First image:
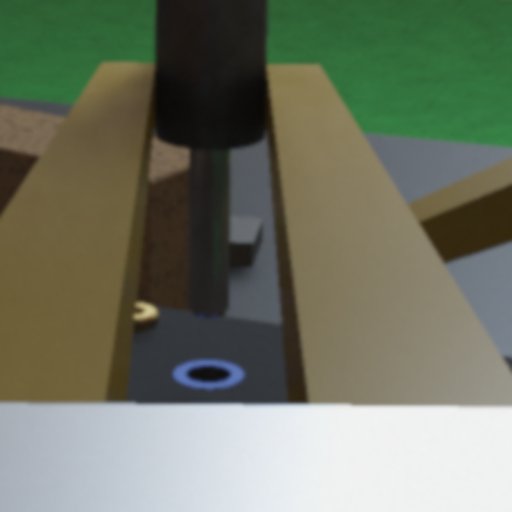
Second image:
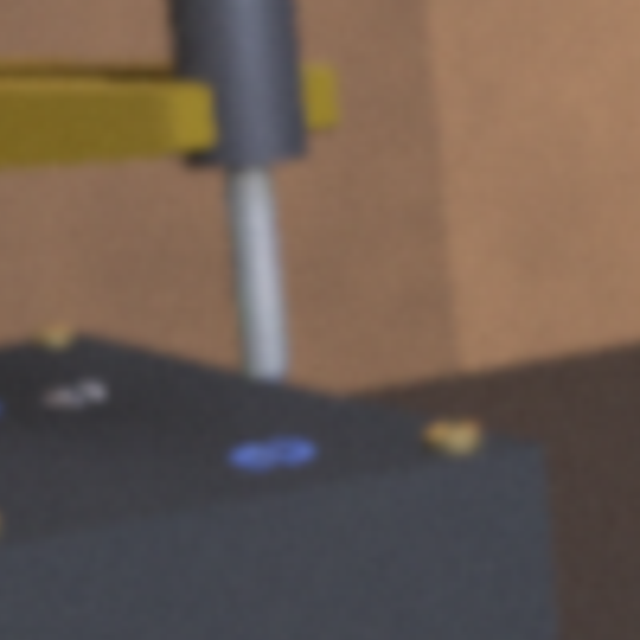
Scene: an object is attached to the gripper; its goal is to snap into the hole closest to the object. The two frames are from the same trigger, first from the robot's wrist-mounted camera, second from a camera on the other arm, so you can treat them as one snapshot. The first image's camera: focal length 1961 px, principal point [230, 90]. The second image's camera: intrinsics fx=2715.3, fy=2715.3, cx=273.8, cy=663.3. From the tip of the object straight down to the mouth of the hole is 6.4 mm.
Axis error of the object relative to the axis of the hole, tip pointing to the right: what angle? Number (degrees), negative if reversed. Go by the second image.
0

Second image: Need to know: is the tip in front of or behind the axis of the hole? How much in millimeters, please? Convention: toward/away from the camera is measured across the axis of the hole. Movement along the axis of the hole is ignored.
0.1 mm behind

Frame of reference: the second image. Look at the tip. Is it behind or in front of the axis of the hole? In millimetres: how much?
0.1 mm behind

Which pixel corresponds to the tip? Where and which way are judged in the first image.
[208, 313]

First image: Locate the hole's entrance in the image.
[208, 374]

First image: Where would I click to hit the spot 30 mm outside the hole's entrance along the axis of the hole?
[212, 77]

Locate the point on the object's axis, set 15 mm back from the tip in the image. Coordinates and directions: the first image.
[209, 165]

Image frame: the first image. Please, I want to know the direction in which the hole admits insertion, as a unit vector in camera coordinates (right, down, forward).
[-0.01, 0.97, 0.25]

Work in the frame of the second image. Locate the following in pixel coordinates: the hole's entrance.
[272, 454]

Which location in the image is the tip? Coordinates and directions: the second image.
[266, 379]

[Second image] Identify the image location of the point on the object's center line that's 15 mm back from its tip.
[249, 198]

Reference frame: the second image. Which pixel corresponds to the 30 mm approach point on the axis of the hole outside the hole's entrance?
[238, 91]

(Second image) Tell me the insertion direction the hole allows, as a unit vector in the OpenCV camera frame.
[0.09, 0.96, 0.26]

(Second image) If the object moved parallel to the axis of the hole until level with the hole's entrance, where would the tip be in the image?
[273, 454]

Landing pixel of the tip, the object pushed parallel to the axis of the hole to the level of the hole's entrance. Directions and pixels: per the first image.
[207, 374]

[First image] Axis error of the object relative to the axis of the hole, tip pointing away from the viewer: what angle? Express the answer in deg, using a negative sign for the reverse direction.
0

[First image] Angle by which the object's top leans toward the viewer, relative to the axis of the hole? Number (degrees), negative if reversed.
0
